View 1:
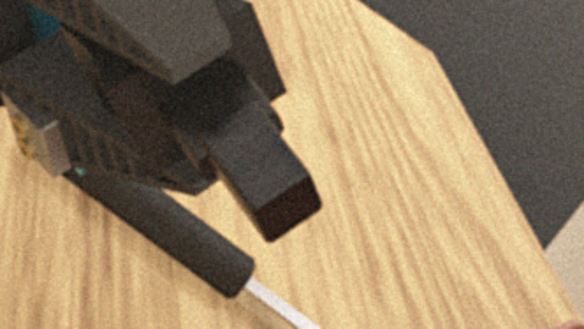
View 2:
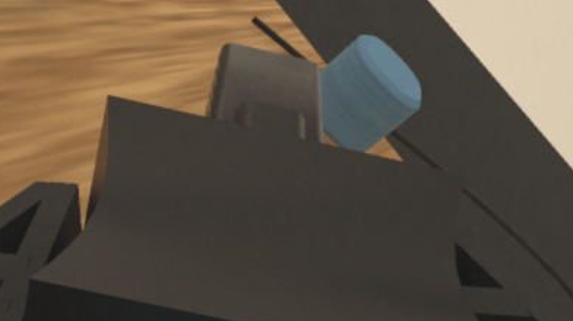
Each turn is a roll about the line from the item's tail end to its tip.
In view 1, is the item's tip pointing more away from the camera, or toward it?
Toward

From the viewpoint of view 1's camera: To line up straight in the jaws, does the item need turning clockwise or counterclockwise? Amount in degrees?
Clockwise, 9 degrees
